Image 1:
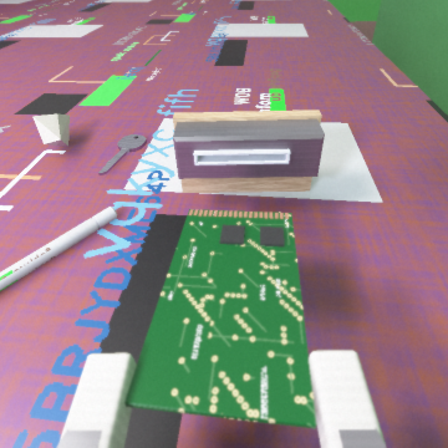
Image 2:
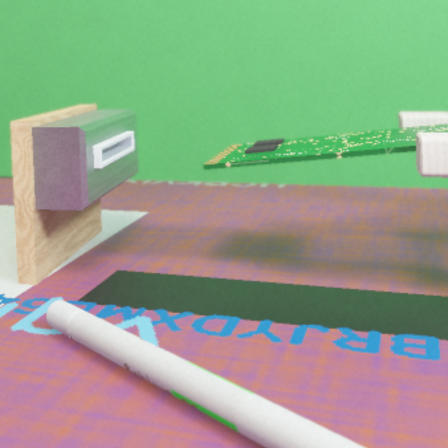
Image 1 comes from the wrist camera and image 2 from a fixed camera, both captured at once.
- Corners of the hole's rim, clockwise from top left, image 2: (102, 151), (133, 136), (133, 146), (102, 162)
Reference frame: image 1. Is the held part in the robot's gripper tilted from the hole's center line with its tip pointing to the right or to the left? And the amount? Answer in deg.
5° right
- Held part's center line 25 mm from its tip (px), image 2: (296, 149)
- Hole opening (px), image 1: (241, 158)
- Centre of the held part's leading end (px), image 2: (218, 156)
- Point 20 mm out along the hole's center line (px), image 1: (243, 185)
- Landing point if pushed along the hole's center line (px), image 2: (117, 156)
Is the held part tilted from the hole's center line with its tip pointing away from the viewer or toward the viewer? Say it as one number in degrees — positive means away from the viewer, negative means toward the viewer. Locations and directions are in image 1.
6
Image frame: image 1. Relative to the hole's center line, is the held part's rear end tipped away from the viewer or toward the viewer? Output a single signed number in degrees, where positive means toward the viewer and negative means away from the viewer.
6
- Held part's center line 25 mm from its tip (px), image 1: (234, 259)
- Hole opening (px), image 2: (119, 148)
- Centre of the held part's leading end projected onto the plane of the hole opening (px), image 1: (237, 163)
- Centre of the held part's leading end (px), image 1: (239, 212)
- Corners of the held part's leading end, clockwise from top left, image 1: (190, 208), (291, 212), (290, 215), (190, 212)
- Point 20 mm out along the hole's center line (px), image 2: (176, 148)
